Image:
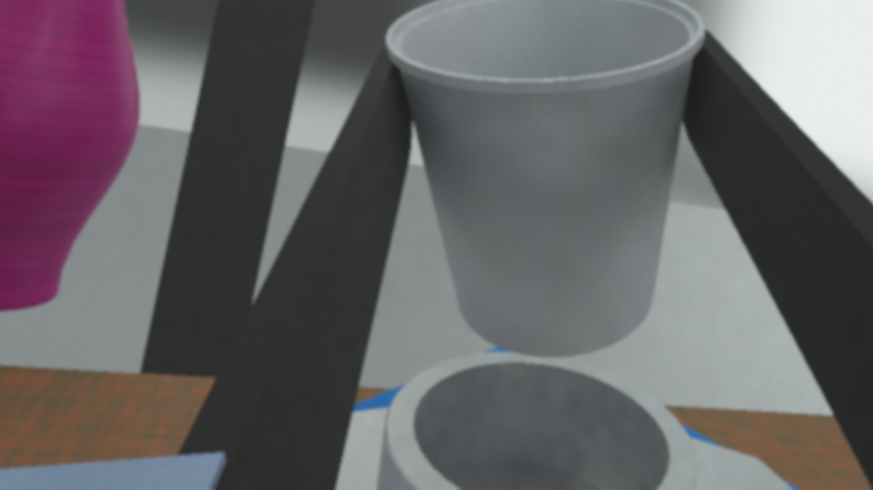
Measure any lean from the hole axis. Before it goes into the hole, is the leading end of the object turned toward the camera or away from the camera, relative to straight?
away

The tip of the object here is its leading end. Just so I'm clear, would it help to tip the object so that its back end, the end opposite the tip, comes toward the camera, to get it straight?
No

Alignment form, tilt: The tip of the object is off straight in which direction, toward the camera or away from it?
The tip is off straight by 15° away from the camera.

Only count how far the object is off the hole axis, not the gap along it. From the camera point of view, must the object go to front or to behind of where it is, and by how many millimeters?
To front, 14 mm

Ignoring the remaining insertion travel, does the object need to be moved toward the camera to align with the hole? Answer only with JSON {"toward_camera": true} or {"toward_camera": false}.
{"toward_camera": true}

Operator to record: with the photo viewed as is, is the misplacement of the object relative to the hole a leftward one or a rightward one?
Leftward

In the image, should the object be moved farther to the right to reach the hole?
Yes

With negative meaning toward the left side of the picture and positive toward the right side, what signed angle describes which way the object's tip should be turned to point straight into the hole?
-9°
